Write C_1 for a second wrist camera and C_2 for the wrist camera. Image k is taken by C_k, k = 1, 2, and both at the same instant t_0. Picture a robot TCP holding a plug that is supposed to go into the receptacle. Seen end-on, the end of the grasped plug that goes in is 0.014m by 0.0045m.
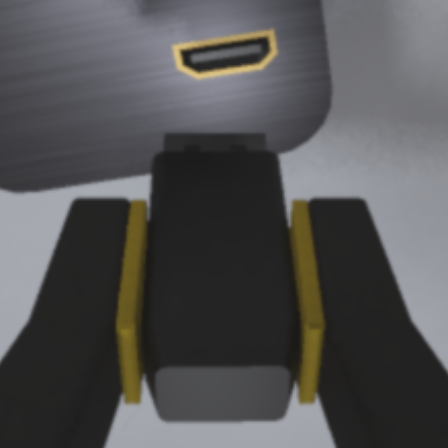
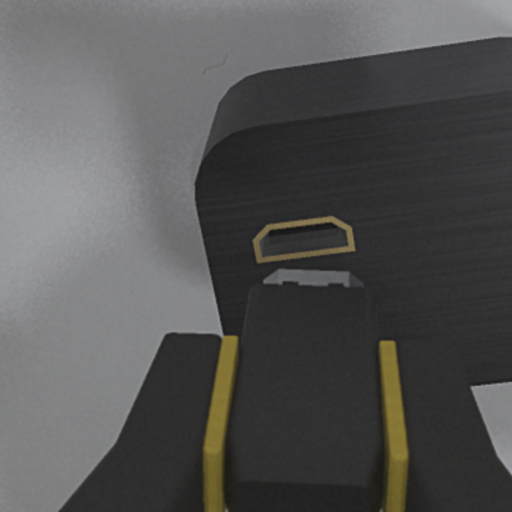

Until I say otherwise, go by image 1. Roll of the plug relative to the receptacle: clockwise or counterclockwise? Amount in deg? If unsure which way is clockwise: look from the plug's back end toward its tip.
clockwise, 10°
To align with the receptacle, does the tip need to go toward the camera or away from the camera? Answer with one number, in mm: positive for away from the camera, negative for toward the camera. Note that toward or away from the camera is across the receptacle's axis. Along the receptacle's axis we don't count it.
-3.5
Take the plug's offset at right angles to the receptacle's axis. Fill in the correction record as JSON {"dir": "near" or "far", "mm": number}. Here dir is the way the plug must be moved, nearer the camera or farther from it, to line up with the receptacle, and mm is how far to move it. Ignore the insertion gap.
{"dir": "near", "mm": 3.5}
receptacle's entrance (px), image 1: [226, 55]
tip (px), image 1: [214, 145]
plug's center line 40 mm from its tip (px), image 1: [221, 347]
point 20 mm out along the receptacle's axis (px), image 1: [228, 118]
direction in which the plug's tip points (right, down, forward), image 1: [-0.01, -0.62, 0.79]
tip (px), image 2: [313, 283]
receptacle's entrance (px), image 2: [302, 238]
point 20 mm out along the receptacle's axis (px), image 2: [300, 300]
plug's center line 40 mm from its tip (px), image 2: [303, 470]
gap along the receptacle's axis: 21.4 mm
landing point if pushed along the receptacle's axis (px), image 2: [314, 218]
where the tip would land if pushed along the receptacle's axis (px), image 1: [214, 75]
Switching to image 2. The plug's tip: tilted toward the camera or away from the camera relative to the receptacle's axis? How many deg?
0°
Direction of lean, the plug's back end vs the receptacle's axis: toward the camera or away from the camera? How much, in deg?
0°
